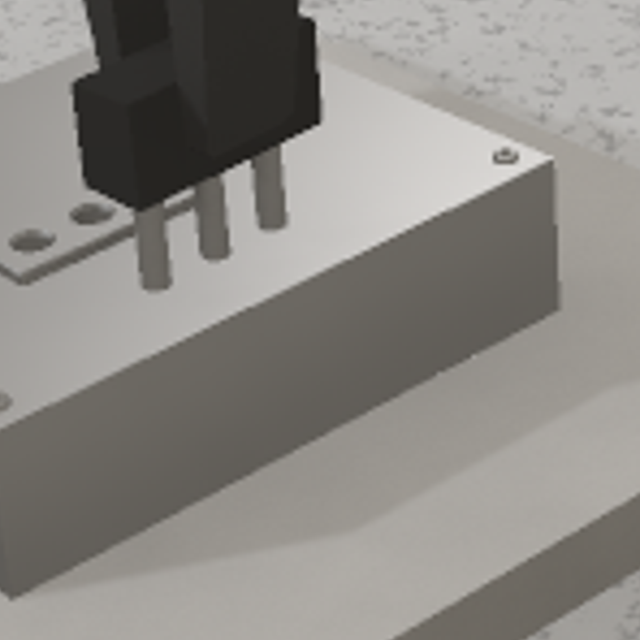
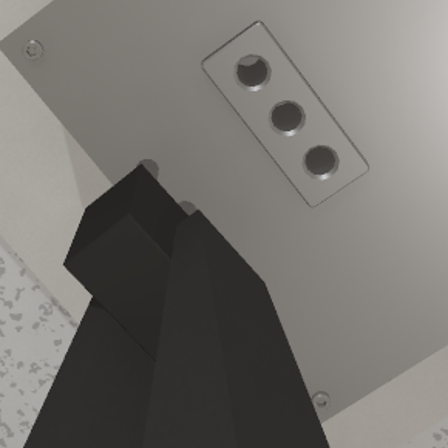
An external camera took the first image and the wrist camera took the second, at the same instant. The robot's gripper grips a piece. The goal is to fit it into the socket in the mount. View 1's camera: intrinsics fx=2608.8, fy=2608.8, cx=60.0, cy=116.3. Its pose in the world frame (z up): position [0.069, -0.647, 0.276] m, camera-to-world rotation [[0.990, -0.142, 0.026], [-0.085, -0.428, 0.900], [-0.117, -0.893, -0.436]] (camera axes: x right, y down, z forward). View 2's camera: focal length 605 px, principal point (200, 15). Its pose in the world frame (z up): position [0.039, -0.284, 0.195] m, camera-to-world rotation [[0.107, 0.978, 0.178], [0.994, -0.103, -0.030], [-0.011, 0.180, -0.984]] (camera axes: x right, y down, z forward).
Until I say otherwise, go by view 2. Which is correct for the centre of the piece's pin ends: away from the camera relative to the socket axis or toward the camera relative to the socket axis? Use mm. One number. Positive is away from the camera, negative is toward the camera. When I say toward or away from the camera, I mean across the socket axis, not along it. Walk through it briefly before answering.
View 2: leading end at (185, 211), socket at (286, 118)
View 1: leading end at (215, 253), socket at (92, 213)
Let g be the gap along the axis, d the offset away from view 2's camera, and s the offset to the right in view 2
s ≈ -22.9 mm
In view 2 it looks 10.9 mm out along the axis: 0.36 g + 0.9 d + 0.23 s = 10.9
In view 1 it looks -8.5 mm out along the axis: 0.88 g + 0.02 d + 0.47 s = -8.5
Solving: g = 2.2 mm, d = 17.1 mm
=> 17.1
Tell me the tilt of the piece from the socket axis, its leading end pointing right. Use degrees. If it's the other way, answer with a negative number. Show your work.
Leading end at (185, 211)
10 mm back along its center line: (183, 237)
If it were straight, that would be at (183, 237)
The difference has a component of 0.0 px right
At about 5.22 px/mm, that's 0.0 / 5.22 = 0.0 mm
Its tail end leans asin(0.0 / 10) = 0° that way
=> 0
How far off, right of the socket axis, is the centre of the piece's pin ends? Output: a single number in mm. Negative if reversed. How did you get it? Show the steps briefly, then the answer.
Leading end at (185, 211), socket at (286, 118)
Gap along the axis ≈ 2.1 mm
Pushed straight in, it lands at (185, 206)
Its miss has a component of 110.2 px left
Scale that way ≈ 4.82 px/mm
Offset = 110.2 / 4.82 = 22.9 mm
=> -22.9
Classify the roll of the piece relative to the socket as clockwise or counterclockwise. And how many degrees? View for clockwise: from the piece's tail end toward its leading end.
counterclockwise, 3°
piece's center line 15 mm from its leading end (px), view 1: (206, 167)
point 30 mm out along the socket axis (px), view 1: (71, 46)
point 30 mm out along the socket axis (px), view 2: (311, 185)
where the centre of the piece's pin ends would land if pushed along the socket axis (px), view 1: (216, 265)
